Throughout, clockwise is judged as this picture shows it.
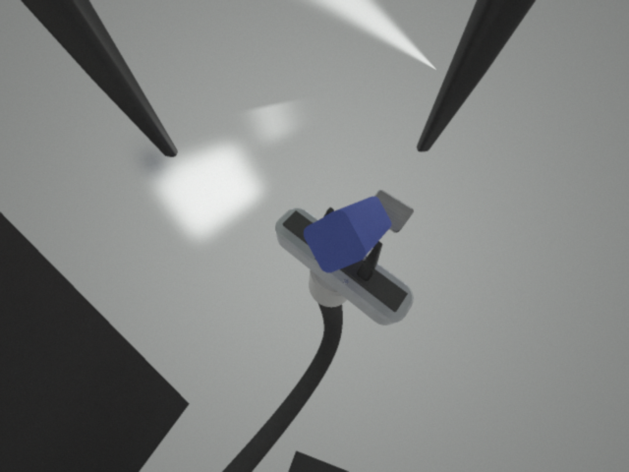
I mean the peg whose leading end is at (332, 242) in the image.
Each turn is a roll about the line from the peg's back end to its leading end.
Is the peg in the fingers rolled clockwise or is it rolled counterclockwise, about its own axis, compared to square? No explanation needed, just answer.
Clockwise
